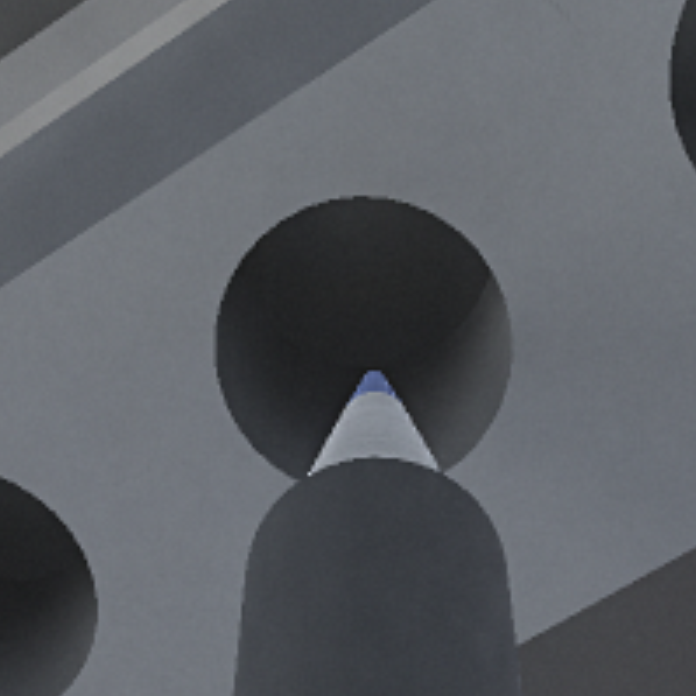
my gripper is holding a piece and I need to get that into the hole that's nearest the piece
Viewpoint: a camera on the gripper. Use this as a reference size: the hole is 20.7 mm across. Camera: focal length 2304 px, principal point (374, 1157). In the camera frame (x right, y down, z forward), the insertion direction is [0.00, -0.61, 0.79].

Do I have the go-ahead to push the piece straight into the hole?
Yes. It's lined up and straight, so guide it straight in.
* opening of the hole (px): (363, 352)
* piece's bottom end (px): (374, 381)
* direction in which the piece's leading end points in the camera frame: [0.00, -0.61, 0.79]
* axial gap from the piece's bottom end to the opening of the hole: 6.6 mm
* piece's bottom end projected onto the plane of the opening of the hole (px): (374, 348)
